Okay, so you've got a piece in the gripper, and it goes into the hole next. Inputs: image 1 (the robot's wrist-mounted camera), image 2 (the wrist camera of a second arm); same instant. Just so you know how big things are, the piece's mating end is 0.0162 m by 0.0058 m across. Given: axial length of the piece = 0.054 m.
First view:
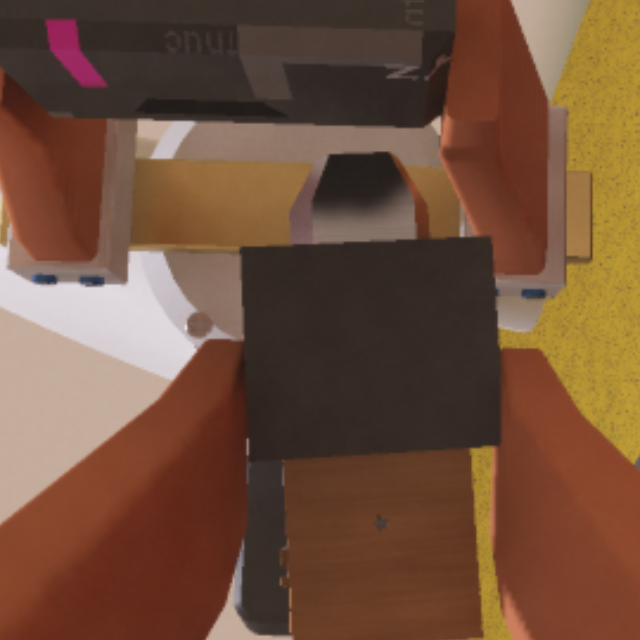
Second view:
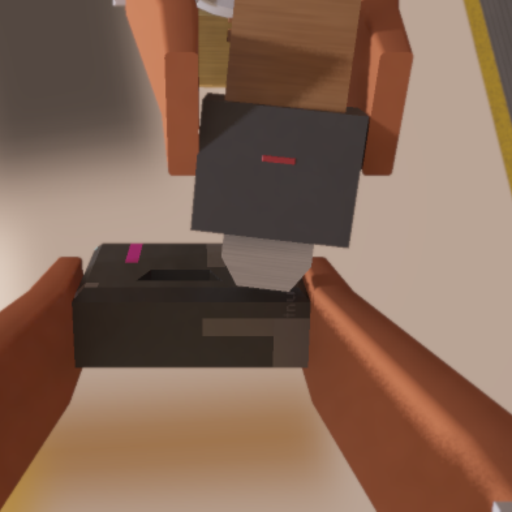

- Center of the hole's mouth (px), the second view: (179, 275)
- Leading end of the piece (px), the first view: (358, 155)
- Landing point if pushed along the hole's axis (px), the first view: (358, 136)
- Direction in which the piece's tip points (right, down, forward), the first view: [-0.06, -0.99, 0.14]
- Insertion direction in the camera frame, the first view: [0.03, -0.99, 0.14]
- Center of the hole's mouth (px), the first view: (208, 107)
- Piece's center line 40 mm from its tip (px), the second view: (288, 67)
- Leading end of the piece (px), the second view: (262, 285)
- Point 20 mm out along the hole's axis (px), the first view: (199, 294)
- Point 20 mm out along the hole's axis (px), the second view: (178, 178)
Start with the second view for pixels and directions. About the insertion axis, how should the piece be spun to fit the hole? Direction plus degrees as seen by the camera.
CCW 5°
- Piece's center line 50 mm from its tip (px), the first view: (383, 603)
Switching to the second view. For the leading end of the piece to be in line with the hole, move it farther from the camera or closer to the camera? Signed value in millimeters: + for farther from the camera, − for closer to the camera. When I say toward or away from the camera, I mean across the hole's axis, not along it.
+11.0
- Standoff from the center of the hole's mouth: 2.3 mm
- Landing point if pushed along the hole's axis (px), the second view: (262, 296)
